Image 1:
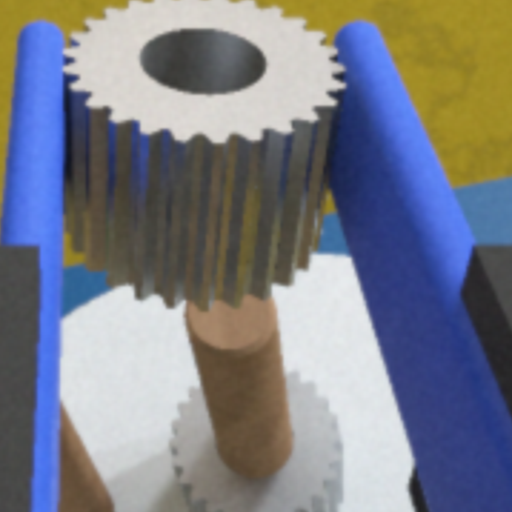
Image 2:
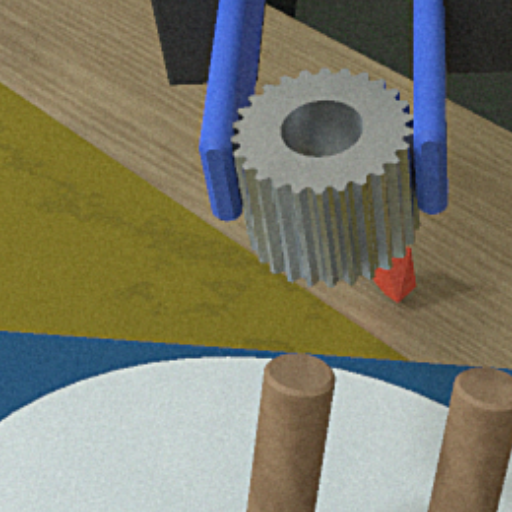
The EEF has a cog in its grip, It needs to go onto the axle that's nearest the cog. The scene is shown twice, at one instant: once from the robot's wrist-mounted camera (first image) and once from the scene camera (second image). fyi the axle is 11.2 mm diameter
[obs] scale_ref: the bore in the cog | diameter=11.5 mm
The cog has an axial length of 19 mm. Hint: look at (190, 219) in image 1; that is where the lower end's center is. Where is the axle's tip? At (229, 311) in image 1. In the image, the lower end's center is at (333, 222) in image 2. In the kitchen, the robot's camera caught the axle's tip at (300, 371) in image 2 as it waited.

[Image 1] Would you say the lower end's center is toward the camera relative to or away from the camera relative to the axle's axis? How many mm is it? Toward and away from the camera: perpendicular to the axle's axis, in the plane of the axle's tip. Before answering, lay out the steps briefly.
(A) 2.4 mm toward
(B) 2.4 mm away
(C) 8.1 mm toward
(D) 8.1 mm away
Image 1: lower end at (190, 219), axle at (229, 311)
Image 2: lower end at (333, 222), axle at (300, 371)
Let g be the gap along the axis, d the offset away from image 1's camera, and s the offset to the right in image 1
s ≈ -2.1 mm
In image 1 it looks 9.4 mm out along the axis: 0.46 g + 0.89 d + 0.02 s = 9.4
In image 2 it looks 22.2 mm out along the axis: 0.82 g - 0.57 d - 0.06 s = 22.2
Solving: g = 25.2 mm, d = -2.4 mm
So: A

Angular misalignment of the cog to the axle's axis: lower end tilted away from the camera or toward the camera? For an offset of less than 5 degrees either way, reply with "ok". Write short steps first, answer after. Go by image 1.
If it were straight, the cog would be seen about 33° from end-on
It's seen about 50° from end-on
Its top leans 50 - 33 = 17° away from the camera, so its lower end points toward the camera
So: Toward

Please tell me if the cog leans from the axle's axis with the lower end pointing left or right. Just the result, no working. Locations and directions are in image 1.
Left

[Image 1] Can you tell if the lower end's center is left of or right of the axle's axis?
Left
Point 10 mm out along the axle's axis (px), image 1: (221, 269)
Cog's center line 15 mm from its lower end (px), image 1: (200, 94)
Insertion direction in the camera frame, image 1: [0.20, 0.62, 0.76]
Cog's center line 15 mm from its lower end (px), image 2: (324, 148)
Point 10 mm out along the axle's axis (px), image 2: (307, 317)
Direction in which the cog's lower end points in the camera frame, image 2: [0.08, 0.66, 0.75]
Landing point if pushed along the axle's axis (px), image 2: (313, 362)
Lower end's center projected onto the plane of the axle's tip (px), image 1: (216, 333)

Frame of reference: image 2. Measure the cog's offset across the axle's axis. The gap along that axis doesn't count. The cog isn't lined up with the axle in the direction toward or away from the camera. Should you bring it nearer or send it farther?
Nearer

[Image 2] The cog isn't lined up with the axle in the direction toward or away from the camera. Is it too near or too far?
Too far

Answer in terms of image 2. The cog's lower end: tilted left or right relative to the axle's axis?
Right

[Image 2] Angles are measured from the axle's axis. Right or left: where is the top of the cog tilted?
left
